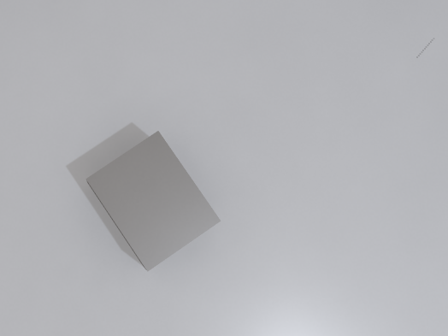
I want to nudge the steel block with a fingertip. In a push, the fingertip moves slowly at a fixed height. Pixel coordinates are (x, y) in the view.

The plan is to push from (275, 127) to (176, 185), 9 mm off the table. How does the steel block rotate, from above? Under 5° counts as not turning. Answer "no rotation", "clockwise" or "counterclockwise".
no rotation
